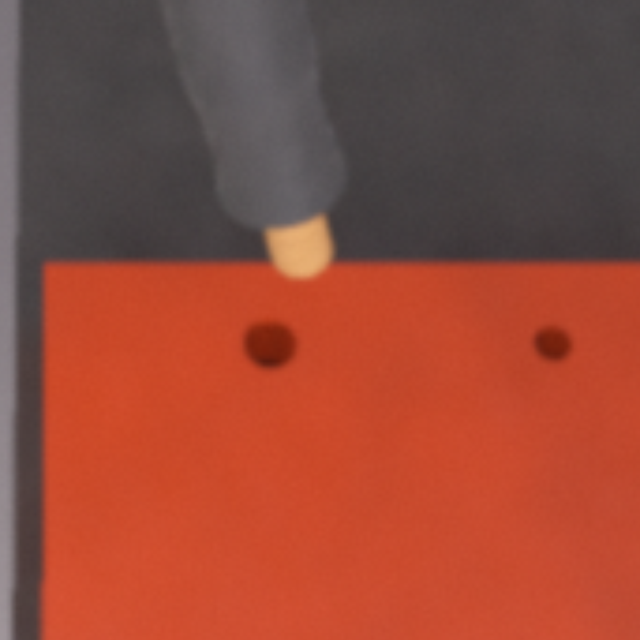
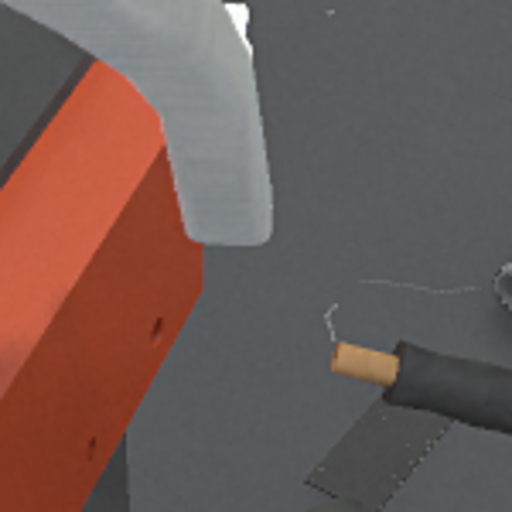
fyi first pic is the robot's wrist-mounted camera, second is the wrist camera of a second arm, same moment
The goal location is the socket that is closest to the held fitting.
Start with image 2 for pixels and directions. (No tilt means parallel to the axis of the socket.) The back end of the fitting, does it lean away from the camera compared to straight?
Yes

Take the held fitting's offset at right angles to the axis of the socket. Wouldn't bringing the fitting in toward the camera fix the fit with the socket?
No

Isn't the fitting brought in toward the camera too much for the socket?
Yes

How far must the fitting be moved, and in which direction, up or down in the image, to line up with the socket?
3 mm down

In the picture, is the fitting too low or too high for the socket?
It's too high in the picture.

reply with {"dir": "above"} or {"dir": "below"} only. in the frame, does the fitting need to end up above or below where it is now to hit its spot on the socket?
{"dir": "below"}
